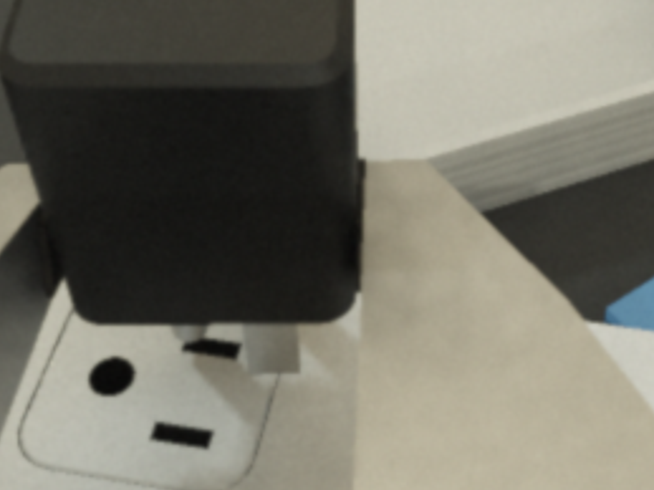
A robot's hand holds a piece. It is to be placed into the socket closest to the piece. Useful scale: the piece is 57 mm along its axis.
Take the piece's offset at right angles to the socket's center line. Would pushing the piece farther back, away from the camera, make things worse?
Yes

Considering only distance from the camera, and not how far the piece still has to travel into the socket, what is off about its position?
It is too far from the camera

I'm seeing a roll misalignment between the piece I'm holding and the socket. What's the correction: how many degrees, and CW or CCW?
11° CW

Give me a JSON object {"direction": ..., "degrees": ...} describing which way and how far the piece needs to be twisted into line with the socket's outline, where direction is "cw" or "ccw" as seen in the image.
{"direction": "cw", "degrees": 11}

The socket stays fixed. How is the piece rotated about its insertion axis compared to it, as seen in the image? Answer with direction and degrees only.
counterclockwise 11 degrees

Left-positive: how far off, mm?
-11 mm
